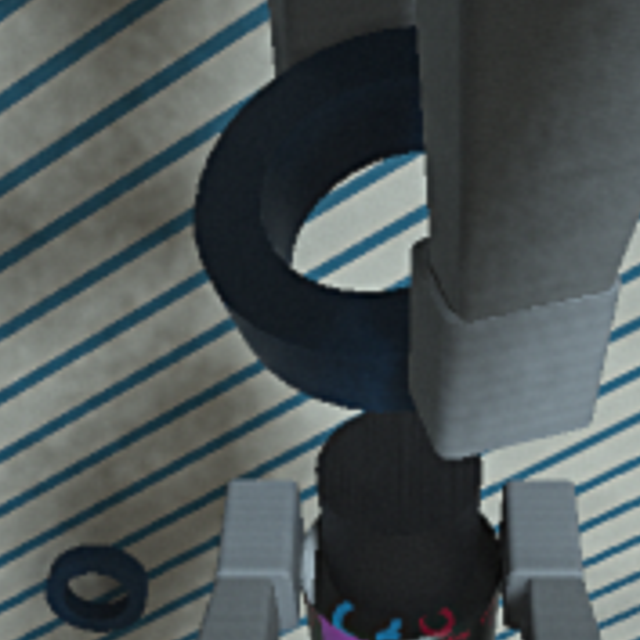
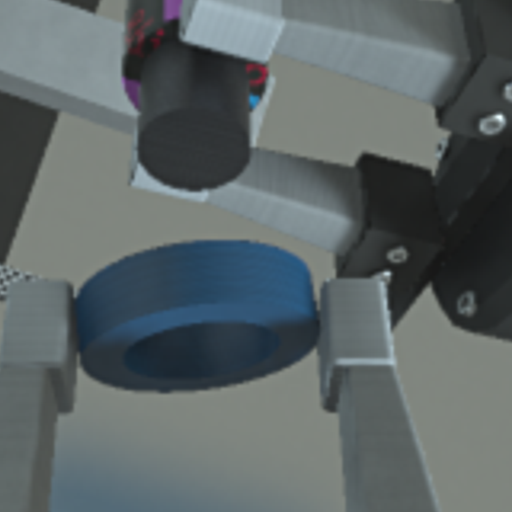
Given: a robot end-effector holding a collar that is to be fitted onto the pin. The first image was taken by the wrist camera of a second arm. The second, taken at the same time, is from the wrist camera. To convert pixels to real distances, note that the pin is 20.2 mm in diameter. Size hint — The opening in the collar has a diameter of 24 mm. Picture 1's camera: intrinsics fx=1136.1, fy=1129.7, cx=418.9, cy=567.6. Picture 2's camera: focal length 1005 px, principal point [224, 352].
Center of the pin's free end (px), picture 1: [399, 468]
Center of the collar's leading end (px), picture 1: [411, 249]
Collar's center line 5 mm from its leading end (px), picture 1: [400, 214]
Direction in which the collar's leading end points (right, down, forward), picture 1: [0.20, 0.38, 0.90]
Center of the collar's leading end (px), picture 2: [193, 293]
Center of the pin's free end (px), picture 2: [194, 151]
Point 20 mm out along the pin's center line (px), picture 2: [193, 237]
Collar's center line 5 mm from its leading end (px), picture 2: [197, 323]
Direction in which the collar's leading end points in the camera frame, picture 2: [-0.13, -0.93, 0.35]
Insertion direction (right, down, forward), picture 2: [-0.01, -0.82, 0.57]
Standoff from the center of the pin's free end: 33.0 mm
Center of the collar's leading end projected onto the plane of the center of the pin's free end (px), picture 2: [195, 144]
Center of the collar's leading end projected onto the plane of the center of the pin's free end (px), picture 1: [413, 466]
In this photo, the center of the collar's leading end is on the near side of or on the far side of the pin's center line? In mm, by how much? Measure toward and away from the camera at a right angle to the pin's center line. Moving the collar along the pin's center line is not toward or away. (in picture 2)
1.7 mm to the near side
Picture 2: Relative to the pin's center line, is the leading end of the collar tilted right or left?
Left
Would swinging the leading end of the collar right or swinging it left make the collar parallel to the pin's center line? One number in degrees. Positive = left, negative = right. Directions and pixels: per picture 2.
-7
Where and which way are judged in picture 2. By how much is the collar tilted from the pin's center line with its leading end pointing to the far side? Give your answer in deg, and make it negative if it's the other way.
-14
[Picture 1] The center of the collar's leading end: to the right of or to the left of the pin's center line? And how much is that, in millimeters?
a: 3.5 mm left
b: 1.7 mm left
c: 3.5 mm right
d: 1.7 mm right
d
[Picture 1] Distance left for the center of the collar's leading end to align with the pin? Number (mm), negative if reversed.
1.7
